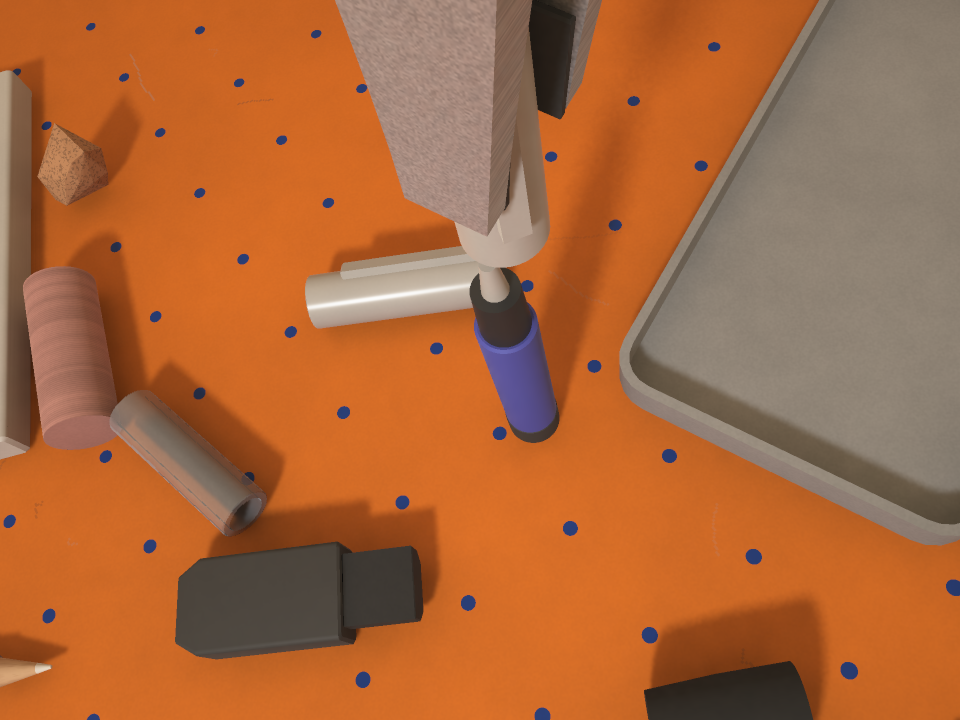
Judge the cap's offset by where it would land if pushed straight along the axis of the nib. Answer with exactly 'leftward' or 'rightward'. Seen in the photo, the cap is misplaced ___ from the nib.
rightward
